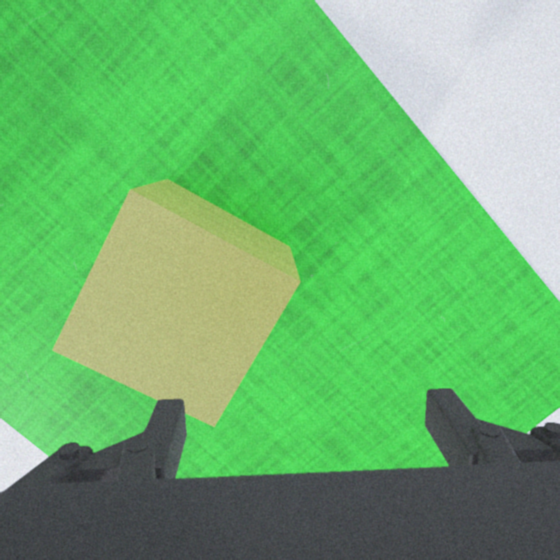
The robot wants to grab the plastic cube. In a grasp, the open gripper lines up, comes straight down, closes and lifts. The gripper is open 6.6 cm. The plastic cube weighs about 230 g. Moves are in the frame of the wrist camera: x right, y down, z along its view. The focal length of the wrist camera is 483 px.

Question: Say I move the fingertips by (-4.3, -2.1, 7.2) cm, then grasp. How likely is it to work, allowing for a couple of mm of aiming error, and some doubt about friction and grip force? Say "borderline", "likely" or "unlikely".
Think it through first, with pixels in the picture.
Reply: Open fingertips: (117, 319) and (273, 313)
Their height above the table: 2.7 cm
Way in: a finger hits the plastic cube at (84, 339).
Answer: unlikely

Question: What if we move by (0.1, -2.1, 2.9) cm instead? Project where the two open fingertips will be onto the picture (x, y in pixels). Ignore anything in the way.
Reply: (205, 329) and (401, 322)

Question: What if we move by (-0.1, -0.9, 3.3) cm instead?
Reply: (200, 363) and (392, 356)
